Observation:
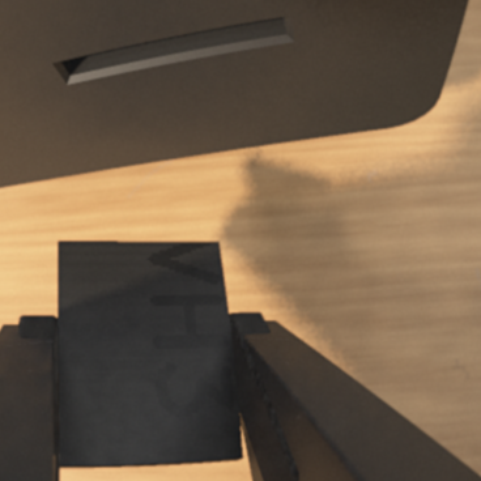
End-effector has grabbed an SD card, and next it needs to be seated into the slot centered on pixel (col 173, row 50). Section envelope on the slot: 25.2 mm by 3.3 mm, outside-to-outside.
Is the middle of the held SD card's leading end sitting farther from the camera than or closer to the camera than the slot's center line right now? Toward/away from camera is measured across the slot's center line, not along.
Farther
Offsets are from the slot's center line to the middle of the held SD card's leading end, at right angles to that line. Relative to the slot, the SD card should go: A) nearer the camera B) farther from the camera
A
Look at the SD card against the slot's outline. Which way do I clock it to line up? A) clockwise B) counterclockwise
B
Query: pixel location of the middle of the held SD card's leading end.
(139, 243)
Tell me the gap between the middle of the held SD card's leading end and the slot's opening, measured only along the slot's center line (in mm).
11.6 mm
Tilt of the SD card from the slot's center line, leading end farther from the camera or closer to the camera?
Farther
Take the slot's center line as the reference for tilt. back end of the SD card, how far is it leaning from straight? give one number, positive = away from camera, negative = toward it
-8°
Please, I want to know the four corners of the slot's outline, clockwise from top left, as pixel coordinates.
(59, 65), (285, 20), (288, 39), (70, 80)
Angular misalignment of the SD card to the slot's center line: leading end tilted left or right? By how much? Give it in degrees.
Left, 2°
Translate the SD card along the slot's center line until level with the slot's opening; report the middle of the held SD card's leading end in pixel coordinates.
(136, 172)
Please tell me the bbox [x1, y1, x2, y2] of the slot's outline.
[59, 20, 288, 80]
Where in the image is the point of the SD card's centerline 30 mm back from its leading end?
(151, 450)
